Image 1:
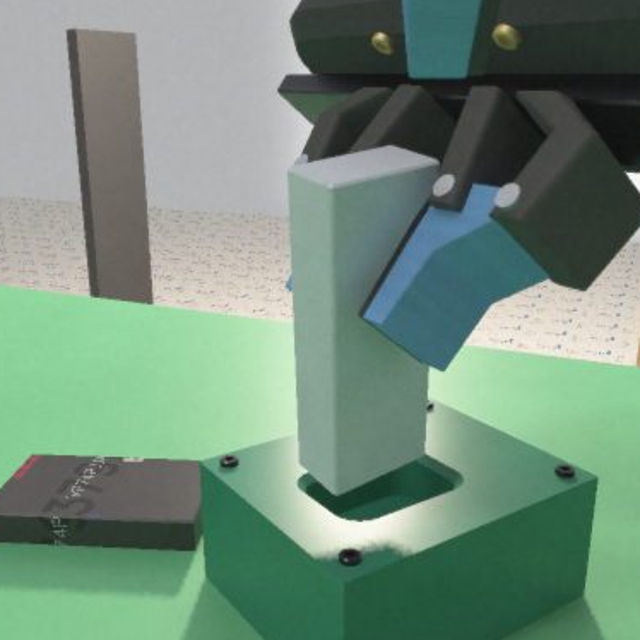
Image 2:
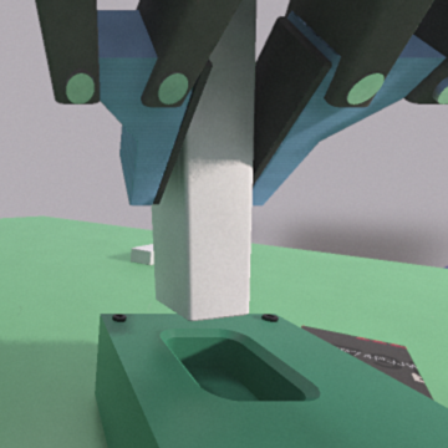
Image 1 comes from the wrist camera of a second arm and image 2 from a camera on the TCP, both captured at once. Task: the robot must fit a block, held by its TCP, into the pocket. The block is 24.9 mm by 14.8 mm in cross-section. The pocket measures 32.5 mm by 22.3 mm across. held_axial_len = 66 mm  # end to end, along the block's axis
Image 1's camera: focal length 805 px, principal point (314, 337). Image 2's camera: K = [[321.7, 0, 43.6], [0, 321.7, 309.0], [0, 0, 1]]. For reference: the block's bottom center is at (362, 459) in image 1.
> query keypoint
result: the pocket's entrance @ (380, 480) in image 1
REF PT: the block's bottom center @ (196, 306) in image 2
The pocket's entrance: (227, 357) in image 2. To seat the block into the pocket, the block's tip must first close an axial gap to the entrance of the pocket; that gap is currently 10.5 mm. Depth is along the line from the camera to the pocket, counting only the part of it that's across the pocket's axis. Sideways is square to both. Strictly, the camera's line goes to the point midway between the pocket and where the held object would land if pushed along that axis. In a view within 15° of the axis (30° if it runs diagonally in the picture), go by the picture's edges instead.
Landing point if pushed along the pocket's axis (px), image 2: (190, 340)
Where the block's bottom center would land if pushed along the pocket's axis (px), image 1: (361, 501)
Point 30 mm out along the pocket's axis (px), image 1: (383, 361)

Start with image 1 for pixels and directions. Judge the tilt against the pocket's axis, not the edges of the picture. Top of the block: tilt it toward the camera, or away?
Away

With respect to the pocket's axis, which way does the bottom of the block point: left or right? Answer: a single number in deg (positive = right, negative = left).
+0.5
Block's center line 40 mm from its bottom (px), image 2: (193, 149)
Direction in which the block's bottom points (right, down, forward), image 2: [0.13, 0.96, 0.24]
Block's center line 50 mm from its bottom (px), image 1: (363, 247)
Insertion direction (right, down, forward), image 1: [0.00, 0.95, 0.31]

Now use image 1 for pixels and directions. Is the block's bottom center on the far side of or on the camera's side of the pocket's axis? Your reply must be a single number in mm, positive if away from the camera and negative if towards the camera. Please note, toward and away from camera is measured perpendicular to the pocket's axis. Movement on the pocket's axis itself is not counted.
-10.3

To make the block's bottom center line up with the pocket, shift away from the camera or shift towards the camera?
Away
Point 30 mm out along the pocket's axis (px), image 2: (253, 240)
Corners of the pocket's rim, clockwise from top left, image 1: (297, 480), (402, 446), (464, 480), (353, 521)
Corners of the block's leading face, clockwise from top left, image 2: (156, 300), (201, 294), (247, 314), (189, 321)

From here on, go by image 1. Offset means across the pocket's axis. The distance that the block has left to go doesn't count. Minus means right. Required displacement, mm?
-4.3 mm

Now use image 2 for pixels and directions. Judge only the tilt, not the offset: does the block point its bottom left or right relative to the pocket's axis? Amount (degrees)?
Right, 9.7°
